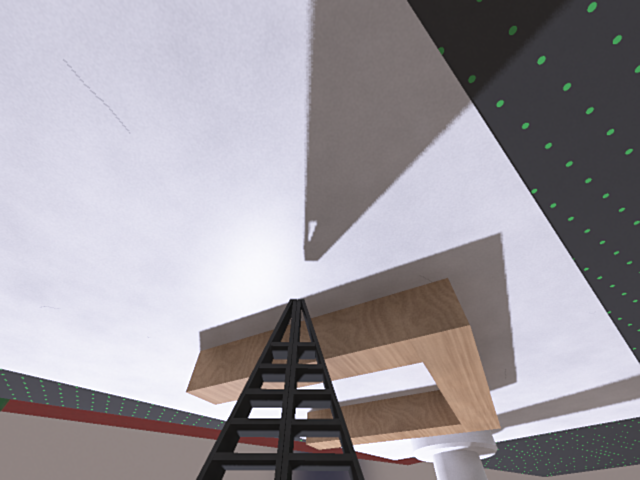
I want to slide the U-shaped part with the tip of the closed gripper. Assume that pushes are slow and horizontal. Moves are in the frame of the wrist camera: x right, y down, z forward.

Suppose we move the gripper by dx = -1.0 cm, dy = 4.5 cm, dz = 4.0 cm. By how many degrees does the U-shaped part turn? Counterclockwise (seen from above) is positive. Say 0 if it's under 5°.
9
